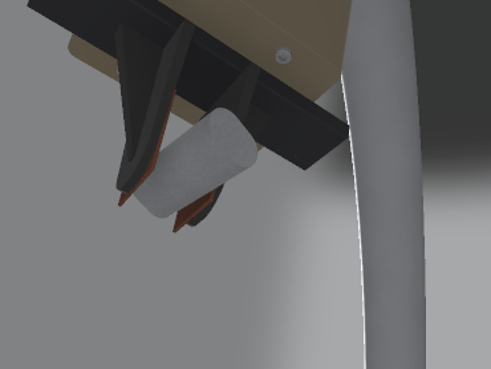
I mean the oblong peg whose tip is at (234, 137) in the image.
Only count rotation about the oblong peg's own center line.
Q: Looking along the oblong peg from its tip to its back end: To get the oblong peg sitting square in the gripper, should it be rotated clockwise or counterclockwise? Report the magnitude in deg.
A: counterclockwise, 20°
